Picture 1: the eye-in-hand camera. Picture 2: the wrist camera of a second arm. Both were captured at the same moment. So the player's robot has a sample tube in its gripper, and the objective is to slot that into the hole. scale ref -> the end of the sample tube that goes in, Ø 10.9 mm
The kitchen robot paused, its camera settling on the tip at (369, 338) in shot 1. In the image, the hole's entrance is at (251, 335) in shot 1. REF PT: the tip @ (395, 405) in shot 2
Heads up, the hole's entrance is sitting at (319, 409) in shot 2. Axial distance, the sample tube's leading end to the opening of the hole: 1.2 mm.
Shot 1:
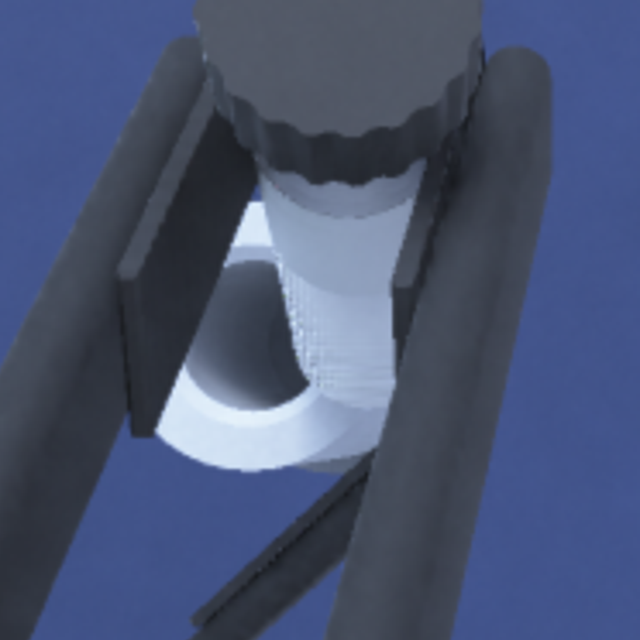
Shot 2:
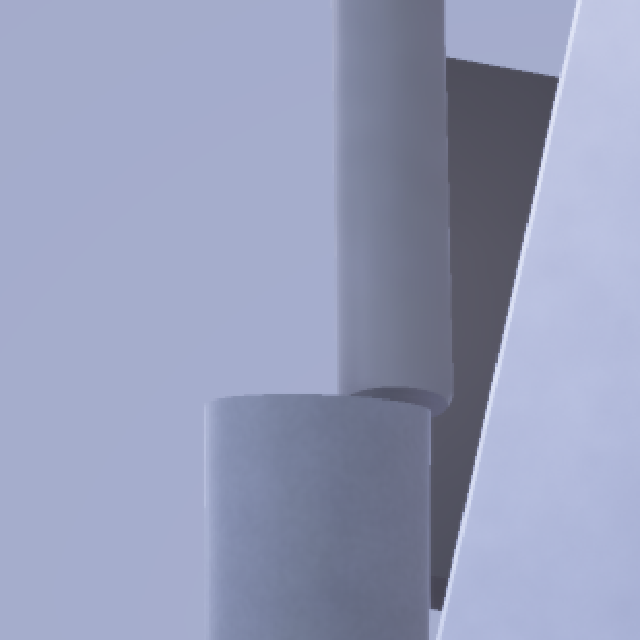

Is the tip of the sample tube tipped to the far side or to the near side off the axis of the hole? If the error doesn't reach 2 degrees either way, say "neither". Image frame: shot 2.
near side
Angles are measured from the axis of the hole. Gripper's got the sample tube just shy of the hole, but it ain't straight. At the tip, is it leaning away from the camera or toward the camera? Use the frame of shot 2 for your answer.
Toward
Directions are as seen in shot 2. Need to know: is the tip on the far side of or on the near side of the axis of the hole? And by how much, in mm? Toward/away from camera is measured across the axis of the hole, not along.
5.7 mm to the far side
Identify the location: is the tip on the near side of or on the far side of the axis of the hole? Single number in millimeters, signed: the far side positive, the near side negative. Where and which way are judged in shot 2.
+5.7
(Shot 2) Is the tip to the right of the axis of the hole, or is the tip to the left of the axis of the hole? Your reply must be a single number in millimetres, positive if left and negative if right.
-7.0
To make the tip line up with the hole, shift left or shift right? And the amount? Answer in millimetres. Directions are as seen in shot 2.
7.0 mm left
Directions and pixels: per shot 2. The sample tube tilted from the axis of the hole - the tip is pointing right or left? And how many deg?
1.0 degrees right
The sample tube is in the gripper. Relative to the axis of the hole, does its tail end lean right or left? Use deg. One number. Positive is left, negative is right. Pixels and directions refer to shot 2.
+1.0
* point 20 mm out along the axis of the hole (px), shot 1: (195, 330)
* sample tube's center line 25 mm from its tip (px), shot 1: (362, 267)
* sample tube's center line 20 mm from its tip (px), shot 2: (391, 204)
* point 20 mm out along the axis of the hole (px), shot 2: (319, 183)
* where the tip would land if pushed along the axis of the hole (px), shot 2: (395, 418)
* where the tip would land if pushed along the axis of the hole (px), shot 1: (371, 338)
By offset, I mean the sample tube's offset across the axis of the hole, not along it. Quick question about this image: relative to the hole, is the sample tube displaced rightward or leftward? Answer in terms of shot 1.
It's displaced rightward.
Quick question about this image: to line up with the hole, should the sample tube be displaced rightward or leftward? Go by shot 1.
It should be displaced leftward.
